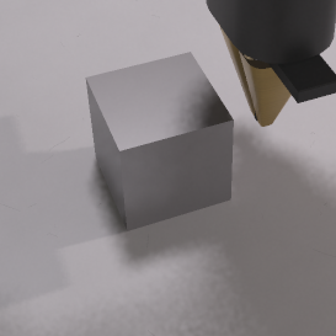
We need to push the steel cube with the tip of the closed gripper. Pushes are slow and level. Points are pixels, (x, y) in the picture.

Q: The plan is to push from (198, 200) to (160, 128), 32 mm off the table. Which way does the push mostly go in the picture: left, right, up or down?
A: up

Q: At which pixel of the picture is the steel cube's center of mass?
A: (159, 139)

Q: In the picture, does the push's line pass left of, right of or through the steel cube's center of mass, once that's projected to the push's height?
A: Through it

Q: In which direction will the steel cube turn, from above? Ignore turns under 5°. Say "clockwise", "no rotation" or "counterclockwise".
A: no rotation
